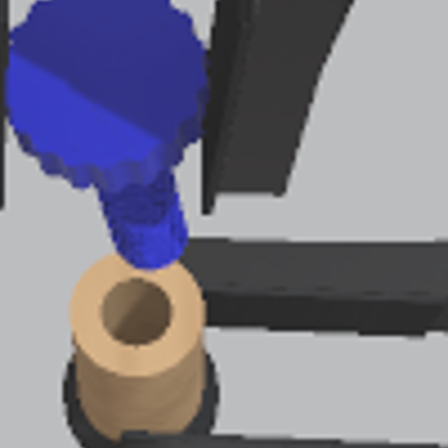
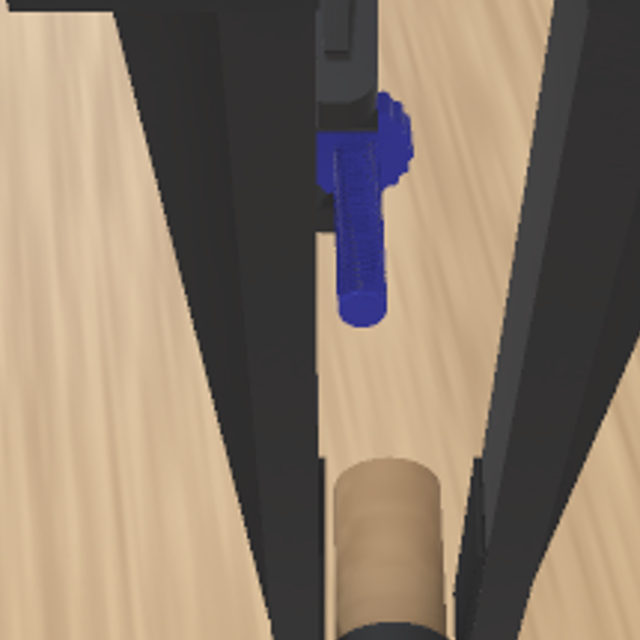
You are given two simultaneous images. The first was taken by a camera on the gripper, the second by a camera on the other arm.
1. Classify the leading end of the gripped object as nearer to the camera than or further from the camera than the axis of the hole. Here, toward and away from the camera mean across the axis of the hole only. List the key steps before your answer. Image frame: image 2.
Image 2: leading end at (362, 310), hole at (387, 489)
Image 1: leading end at (150, 236), hole at (136, 311)
Let g be the gap along the axis, d the offset away from image 2's camera, and s the offset to the right in image 2
s ≈ -2.3 mm
In image 2 it looks 20.8 mm out along the axis: 0.81 g - 0.58 d = 20.8
In image 1 it looks 1.4 mm across the axis (right is positive): -1.0 d + 0.09 s = 1.4
Solving: g = 24.5 mm, d = -1.6 mm
Answer: Nearer

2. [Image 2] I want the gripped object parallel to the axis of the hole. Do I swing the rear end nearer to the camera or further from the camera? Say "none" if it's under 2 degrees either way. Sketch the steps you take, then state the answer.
Leading end at (362, 310)
30 mm back along its center line: (356, 145)
If it were straight, that would be at (358, 129)
The difference has a component of 15.6 px further from the camera
At about 5.92 px/mm, that's 15.6 / 5.92 = 2.6 mm
Its rear end leans asin(2.6 / 30) = 5° that way, so its leading end points nearer to the camera
Answer: Nearer
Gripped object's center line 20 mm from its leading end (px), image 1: (122, 141)
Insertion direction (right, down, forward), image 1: [0.07, 0.42, 0.90]
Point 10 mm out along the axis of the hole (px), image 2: (385, 417)
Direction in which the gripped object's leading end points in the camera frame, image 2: [0.01, 0.78, -0.62]
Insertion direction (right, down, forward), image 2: [0.00, 0.84, -0.55]
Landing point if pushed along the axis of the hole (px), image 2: (366, 481)
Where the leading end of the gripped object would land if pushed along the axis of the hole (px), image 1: (154, 337)

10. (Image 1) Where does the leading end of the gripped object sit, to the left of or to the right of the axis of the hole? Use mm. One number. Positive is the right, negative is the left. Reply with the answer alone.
+1.5
